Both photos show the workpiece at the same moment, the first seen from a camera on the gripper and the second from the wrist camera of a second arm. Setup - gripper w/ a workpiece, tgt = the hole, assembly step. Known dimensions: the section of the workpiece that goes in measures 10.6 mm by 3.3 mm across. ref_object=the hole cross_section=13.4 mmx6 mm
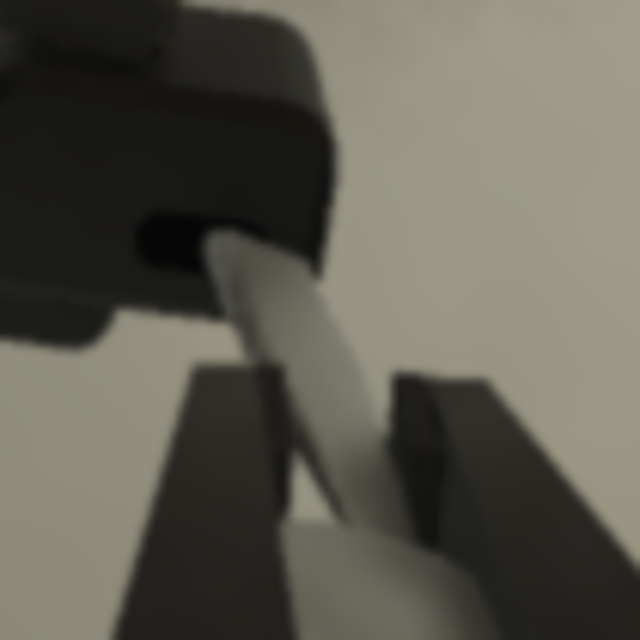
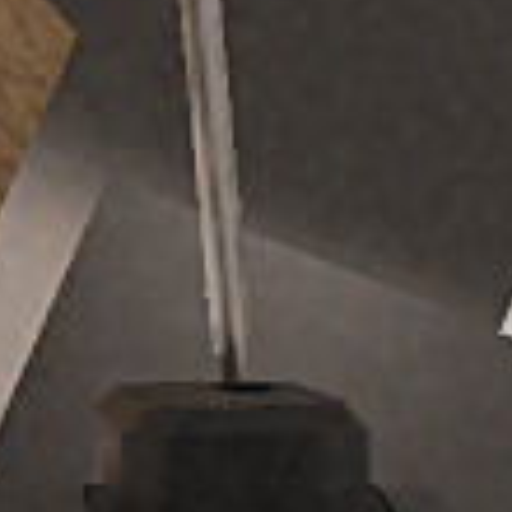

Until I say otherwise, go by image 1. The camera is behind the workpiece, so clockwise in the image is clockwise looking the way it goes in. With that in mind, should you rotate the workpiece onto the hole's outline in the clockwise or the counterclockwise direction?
Rotate it in the counterclockwise direction.

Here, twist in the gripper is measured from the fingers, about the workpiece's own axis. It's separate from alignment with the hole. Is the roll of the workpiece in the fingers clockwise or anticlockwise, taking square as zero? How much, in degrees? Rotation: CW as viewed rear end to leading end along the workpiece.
Clockwise, 19°

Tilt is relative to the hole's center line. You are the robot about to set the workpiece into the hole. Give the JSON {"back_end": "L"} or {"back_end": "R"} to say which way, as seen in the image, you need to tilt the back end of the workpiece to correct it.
{"back_end": "L"}

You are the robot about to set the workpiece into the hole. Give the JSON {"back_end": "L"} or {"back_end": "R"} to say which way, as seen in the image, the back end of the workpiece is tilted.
{"back_end": "R"}

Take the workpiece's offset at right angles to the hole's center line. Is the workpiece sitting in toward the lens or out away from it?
out

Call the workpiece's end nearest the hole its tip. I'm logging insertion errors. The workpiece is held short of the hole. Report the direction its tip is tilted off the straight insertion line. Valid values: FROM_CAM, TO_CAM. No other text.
FROM_CAM

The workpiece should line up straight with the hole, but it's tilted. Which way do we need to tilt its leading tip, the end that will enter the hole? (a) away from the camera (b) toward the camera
b
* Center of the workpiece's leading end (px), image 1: [253, 251]
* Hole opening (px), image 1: [202, 245]
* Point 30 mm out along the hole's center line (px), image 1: [207, 350]
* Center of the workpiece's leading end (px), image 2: [236, 381]
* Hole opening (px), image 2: [245, 387]
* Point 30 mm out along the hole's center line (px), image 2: [242, 87]
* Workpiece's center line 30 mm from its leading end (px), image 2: [208, 90]
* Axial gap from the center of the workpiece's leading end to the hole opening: 0.3 mm
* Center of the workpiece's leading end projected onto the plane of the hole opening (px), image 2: [236, 384]
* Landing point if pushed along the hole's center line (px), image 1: [253, 250]

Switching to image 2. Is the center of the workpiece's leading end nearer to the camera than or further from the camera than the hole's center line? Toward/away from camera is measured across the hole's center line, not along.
Further

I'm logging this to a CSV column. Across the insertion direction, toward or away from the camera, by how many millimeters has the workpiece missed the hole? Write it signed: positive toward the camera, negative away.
-4.8
